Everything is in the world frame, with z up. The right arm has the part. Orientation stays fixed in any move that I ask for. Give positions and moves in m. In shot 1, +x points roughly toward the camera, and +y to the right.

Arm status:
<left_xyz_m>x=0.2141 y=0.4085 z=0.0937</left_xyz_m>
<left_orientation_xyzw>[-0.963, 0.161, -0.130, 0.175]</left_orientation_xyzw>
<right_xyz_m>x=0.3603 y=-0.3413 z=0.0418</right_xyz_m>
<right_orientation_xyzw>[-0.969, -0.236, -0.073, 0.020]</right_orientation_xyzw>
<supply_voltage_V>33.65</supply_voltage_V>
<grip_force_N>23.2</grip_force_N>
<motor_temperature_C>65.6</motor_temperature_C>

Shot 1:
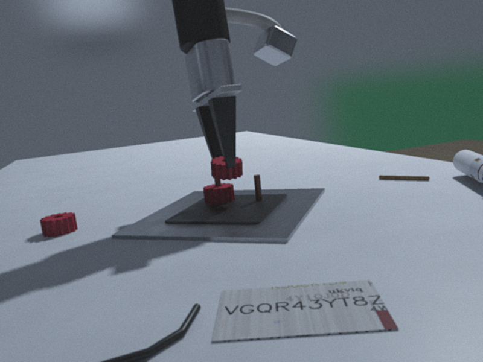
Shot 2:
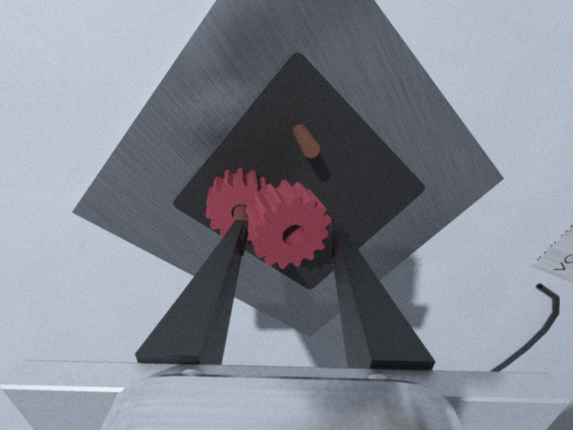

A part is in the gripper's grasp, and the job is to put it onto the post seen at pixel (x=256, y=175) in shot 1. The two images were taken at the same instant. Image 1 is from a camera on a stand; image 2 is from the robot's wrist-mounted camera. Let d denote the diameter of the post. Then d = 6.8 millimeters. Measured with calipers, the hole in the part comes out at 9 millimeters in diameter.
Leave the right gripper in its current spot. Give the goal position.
x=0.3603 y=-0.3413 z=0.0418
